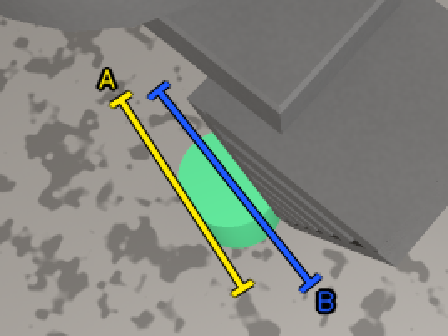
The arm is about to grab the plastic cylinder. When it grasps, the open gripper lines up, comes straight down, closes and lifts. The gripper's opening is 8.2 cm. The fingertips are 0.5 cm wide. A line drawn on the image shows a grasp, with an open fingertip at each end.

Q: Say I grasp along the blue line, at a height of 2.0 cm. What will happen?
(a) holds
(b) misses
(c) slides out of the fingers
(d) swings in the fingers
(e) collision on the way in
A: a
